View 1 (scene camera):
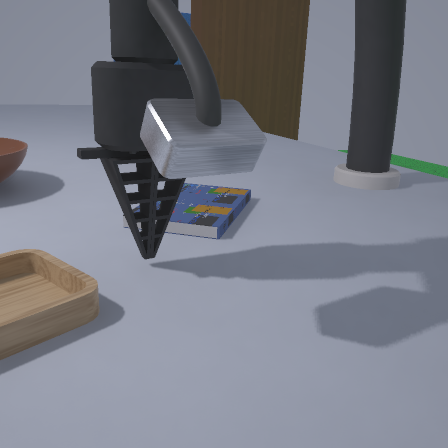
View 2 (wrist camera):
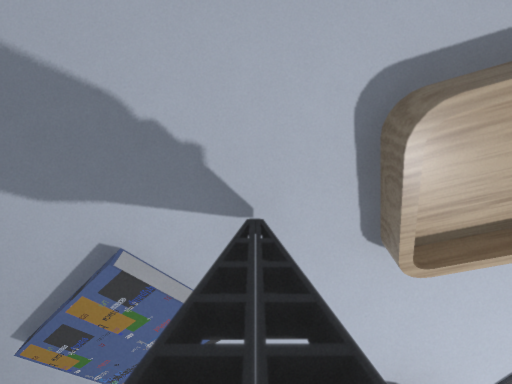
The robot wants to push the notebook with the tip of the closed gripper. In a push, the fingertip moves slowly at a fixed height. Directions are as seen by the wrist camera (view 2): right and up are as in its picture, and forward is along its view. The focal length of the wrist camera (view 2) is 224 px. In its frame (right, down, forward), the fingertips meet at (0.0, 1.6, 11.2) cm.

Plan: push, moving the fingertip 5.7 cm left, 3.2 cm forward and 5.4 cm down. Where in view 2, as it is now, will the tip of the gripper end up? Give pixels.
(166, 300)

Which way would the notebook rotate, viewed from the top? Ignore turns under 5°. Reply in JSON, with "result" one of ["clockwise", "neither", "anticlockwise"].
{"result": "neither"}
